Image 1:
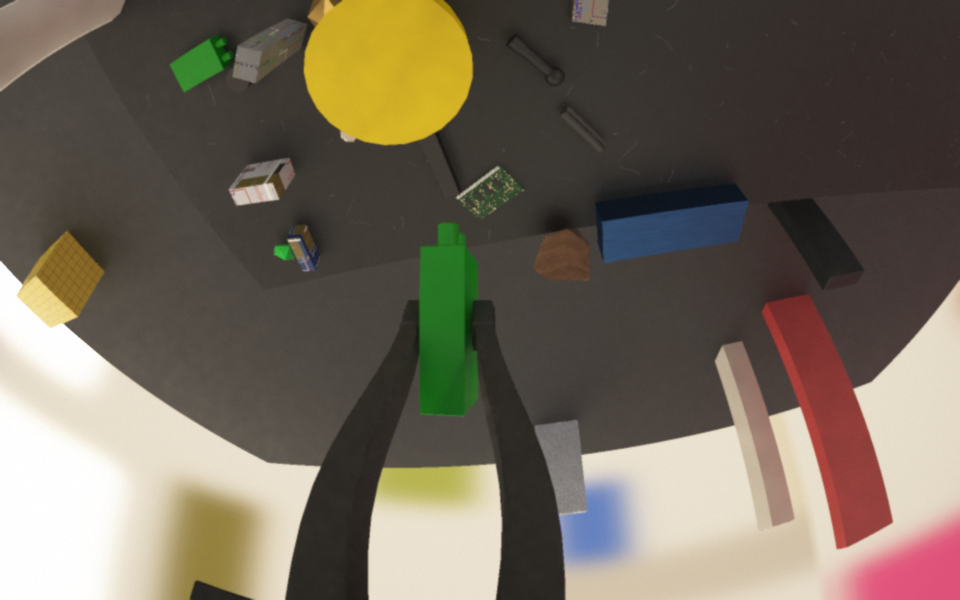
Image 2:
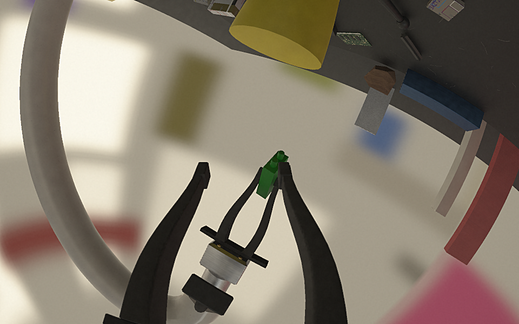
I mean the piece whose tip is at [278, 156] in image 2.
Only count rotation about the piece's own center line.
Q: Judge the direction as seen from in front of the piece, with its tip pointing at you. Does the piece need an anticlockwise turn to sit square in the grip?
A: yes
